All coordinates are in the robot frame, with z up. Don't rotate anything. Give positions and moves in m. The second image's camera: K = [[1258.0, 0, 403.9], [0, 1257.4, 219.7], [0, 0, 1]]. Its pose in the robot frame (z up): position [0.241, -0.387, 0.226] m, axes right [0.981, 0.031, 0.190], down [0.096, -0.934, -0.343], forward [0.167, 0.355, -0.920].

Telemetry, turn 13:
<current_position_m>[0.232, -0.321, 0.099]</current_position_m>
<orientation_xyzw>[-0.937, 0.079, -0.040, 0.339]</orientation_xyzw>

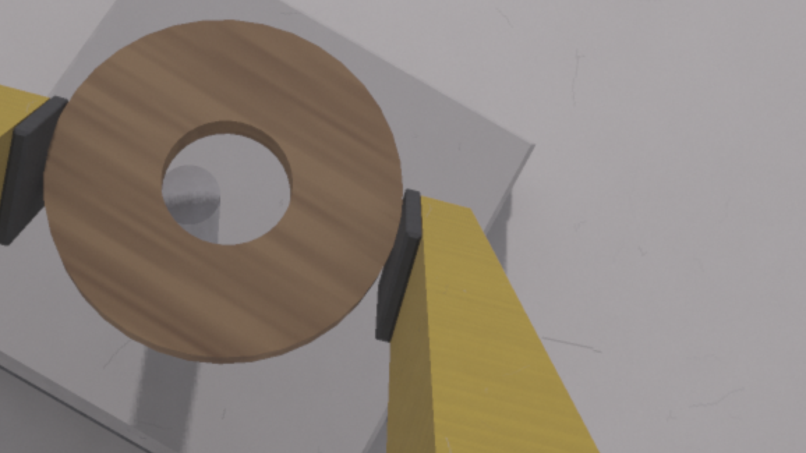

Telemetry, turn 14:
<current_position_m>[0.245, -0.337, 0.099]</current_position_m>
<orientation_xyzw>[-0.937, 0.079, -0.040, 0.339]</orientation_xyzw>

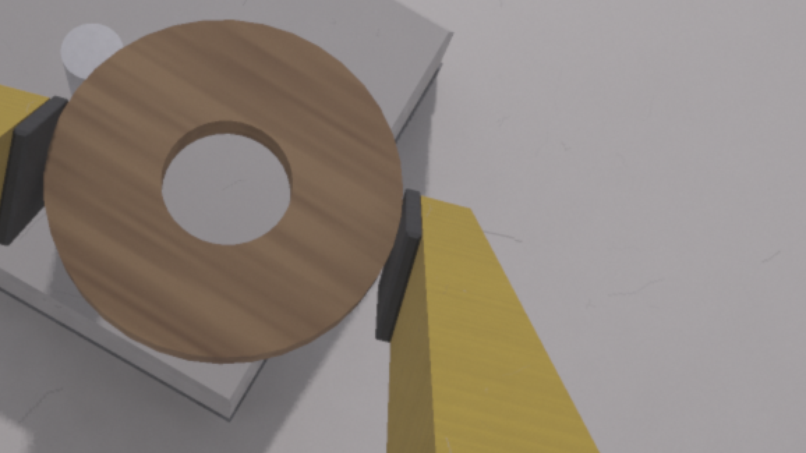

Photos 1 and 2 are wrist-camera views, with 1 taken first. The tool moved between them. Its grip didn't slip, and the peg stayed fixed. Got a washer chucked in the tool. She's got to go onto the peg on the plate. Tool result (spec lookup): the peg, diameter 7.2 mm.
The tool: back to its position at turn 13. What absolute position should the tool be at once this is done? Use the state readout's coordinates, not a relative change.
[0.232, -0.321, 0.099]

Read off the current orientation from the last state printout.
[-0.937, 0.079, -0.040, 0.339]
